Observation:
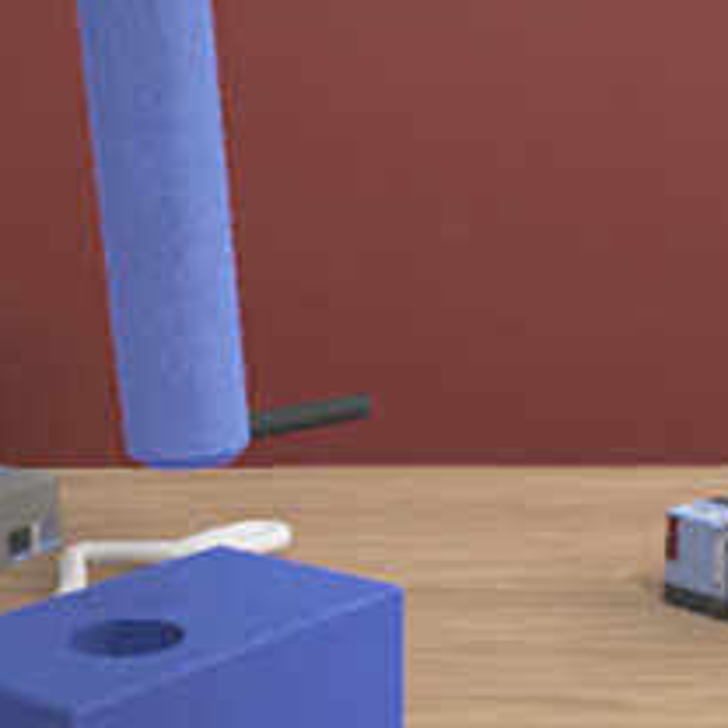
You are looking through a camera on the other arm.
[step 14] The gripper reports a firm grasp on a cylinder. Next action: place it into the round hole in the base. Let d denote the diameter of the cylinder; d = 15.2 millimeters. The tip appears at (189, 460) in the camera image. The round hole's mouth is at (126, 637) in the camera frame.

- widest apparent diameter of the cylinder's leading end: 89 px
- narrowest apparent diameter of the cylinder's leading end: 20 px
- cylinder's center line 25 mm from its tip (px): (169, 258)
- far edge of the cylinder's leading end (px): (188, 450)
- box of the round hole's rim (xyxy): [67, 618, 185, 657]
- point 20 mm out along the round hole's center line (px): (117, 490)
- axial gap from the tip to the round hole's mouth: 25.1 mm
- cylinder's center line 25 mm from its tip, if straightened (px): (180, 257)
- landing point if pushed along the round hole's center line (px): (199, 648)

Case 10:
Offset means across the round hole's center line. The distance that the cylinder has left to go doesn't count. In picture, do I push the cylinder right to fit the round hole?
No

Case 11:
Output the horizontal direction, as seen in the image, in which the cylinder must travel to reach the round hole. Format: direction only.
left

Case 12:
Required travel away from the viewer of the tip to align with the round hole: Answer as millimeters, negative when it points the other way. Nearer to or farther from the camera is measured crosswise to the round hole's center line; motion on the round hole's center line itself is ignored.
6.2

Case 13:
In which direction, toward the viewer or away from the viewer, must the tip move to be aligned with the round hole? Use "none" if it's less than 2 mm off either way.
away

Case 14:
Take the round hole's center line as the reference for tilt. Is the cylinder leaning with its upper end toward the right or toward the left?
Its upper end is leaning toward the left.

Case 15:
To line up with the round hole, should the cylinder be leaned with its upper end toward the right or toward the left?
Its upper end should be leaned toward the right.
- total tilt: 3°
